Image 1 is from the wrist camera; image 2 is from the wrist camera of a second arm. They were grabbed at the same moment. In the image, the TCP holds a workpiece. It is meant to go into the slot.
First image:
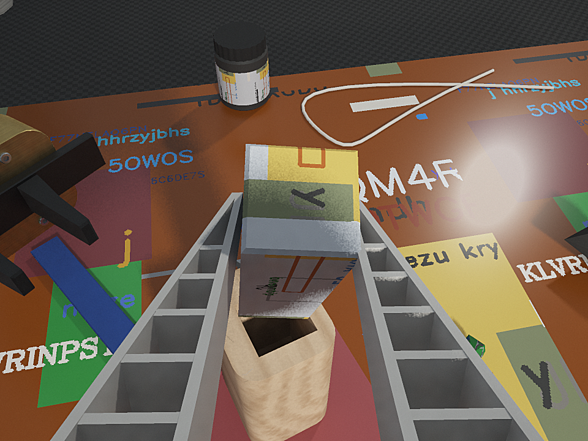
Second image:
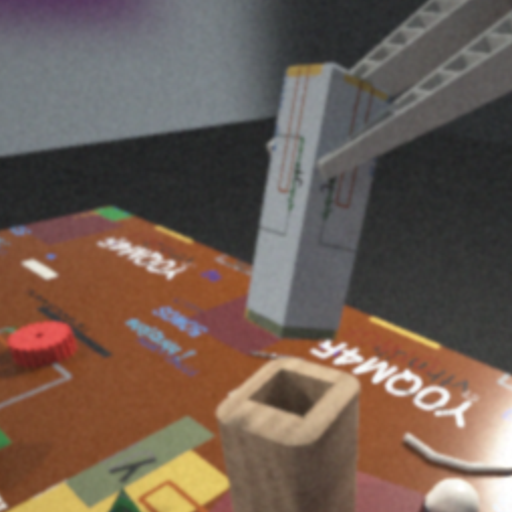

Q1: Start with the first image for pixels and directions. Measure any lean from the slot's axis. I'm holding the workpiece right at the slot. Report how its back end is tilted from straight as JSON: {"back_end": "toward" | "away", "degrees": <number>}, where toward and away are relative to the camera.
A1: {"back_end": "toward", "degrees": 21}
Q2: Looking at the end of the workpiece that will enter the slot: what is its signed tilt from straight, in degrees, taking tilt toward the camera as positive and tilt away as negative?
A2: -21°
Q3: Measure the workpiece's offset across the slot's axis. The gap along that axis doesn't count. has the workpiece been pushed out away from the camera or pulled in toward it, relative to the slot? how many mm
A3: pulled in toward the camera, 1.1 mm
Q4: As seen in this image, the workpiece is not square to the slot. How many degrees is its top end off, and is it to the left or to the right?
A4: 5 degrees, to the right
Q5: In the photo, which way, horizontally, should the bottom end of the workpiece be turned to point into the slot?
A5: Right
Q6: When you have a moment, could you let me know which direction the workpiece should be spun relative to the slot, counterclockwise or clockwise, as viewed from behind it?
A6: Counterclockwise
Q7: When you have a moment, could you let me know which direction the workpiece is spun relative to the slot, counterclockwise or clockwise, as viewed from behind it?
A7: Clockwise
